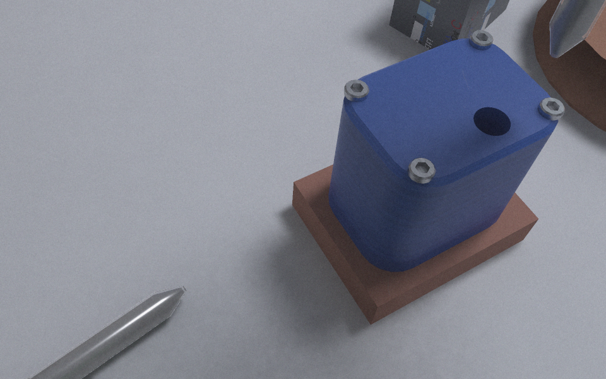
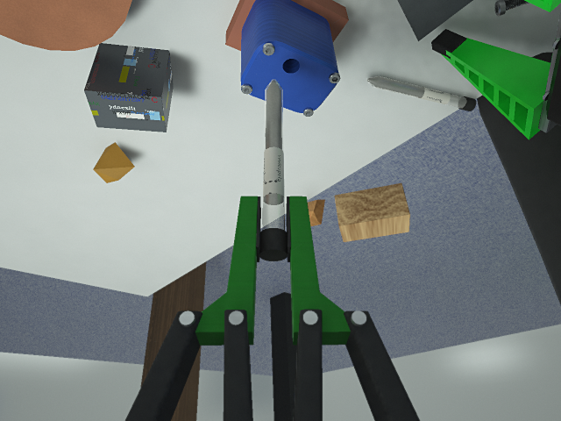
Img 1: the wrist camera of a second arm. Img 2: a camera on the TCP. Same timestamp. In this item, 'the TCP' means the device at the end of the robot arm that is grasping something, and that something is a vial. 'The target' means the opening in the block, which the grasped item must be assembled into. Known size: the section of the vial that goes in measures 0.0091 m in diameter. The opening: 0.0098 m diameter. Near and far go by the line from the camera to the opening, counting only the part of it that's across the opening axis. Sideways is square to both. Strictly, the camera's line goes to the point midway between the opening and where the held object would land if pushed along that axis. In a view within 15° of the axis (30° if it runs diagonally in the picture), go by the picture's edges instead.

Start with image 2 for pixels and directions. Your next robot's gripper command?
Tilt the vial's tail end 2.2 degrees right, pivoting on its leading end. Move the vial 9.9 mm right and 6.5 mm away from the camera. Then guide it straight in.
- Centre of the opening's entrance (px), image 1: [492, 121]
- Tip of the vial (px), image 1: [554, 54]
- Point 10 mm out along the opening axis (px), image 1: [504, 95]
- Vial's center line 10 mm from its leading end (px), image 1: [572, 21]
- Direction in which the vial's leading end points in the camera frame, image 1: [-0.07, 0.58, 0.81]
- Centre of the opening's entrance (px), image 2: [291, 66]
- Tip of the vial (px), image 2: [273, 80]
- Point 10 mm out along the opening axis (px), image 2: [292, 78]
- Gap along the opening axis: 18.7 mm
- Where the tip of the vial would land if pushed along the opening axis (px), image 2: [272, 57]
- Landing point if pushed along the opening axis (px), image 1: [526, 106]

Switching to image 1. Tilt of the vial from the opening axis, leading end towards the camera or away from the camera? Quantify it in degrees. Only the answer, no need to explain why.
Towards, 2.2 degrees
